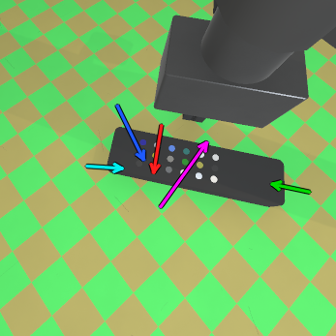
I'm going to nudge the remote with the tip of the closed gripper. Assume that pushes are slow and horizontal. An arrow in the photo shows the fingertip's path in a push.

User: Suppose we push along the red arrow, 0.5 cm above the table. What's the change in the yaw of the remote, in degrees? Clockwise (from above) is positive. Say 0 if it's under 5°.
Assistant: -25
